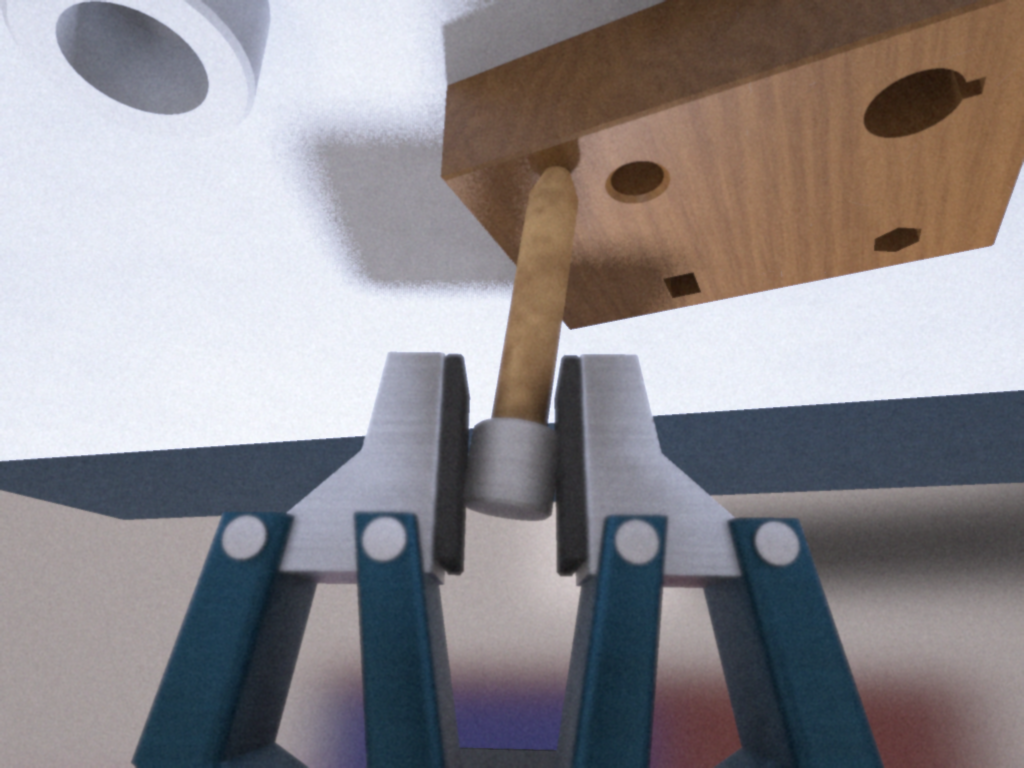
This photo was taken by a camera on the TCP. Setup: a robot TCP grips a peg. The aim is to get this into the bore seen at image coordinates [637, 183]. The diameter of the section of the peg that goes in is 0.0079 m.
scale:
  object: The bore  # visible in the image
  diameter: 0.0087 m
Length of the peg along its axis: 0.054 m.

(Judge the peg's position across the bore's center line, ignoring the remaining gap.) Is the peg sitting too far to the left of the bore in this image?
Yes
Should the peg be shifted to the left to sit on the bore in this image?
No
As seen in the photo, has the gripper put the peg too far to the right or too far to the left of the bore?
It has put it too far to the left.
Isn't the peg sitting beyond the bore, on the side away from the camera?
No
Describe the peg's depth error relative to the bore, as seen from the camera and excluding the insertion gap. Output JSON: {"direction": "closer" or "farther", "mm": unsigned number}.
{"direction": "closer", "mm": 4.2}
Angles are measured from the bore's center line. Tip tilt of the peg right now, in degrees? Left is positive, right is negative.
-8°
